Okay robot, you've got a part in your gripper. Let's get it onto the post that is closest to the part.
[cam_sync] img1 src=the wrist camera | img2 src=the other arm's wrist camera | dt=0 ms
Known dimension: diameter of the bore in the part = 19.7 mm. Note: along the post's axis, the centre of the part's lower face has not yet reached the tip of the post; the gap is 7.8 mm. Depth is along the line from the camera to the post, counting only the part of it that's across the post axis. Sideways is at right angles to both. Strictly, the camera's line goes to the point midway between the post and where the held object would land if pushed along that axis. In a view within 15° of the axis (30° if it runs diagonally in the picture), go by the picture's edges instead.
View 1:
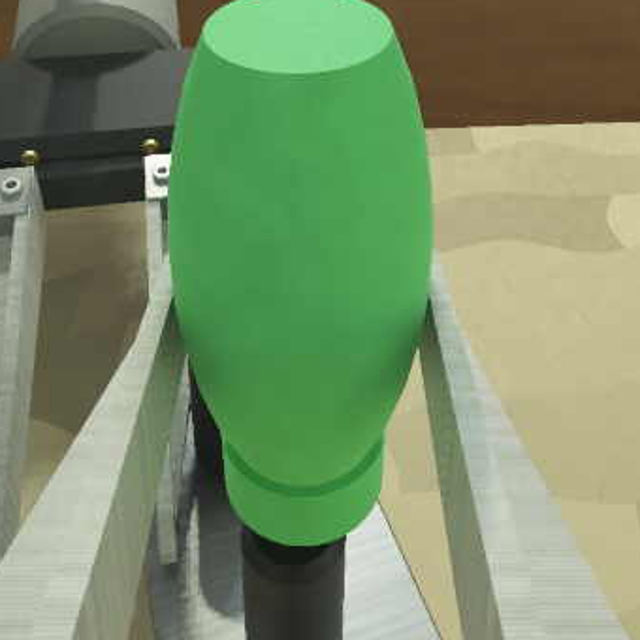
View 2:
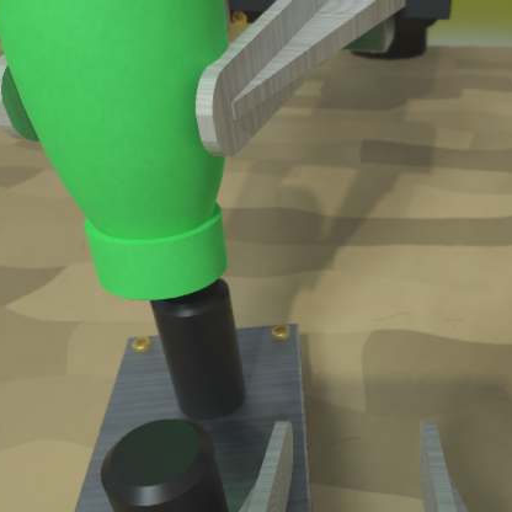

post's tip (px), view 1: (293, 526)
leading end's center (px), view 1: (304, 470)
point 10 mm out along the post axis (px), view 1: (293, 486)
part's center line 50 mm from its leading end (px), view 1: (301, 247)
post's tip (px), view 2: (188, 286)
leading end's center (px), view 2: (164, 268)
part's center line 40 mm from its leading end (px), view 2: (128, 78)
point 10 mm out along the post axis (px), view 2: (180, 250)
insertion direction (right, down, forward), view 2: [0.00, 0.82, 0.58]
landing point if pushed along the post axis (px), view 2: (171, 297)
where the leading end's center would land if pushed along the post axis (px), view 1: (304, 501)
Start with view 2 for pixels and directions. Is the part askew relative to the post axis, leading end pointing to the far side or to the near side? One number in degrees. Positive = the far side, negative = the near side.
-3
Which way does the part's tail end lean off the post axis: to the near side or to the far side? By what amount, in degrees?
far side, 3 degrees
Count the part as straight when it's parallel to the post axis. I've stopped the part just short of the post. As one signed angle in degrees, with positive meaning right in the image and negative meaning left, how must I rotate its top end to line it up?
-2°
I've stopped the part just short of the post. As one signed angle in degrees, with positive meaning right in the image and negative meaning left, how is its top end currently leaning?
2°
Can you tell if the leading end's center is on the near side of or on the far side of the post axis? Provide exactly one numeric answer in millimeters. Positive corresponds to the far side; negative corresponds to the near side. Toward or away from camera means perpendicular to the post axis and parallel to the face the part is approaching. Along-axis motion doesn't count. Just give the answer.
-3.2
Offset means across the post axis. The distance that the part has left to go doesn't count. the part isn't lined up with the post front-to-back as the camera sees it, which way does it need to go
back, away from the camera
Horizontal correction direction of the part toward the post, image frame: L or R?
R
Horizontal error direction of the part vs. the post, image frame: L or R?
L
